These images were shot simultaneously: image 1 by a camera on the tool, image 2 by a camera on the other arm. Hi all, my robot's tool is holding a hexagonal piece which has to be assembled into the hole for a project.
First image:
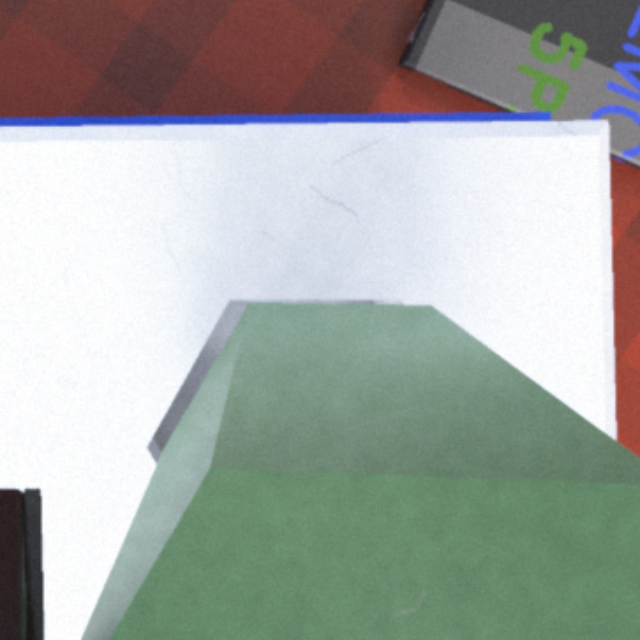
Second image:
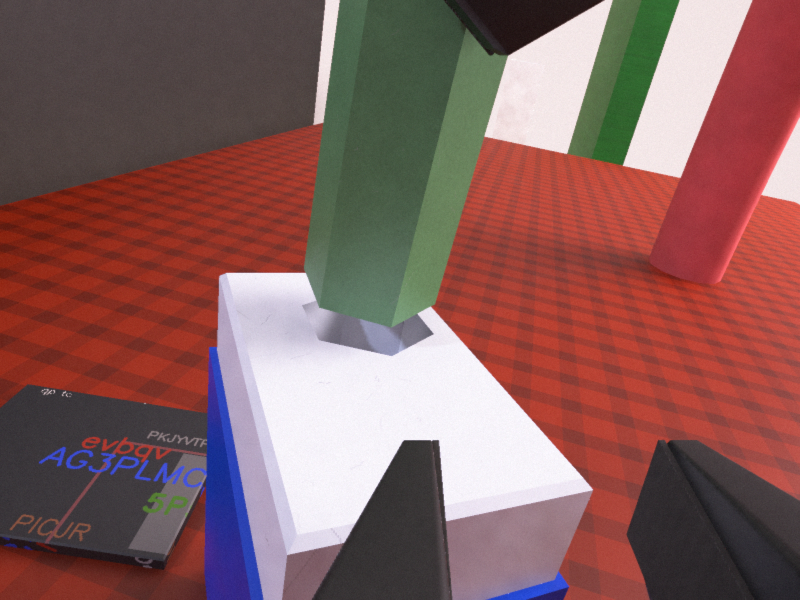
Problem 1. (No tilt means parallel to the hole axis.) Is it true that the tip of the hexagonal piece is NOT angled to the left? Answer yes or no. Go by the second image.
no

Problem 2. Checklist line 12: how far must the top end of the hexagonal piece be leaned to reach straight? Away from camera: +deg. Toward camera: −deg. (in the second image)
7.0°

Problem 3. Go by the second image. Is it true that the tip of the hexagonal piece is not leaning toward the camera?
Yes

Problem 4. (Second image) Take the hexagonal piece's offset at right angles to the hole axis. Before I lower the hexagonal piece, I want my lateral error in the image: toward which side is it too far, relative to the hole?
The left.
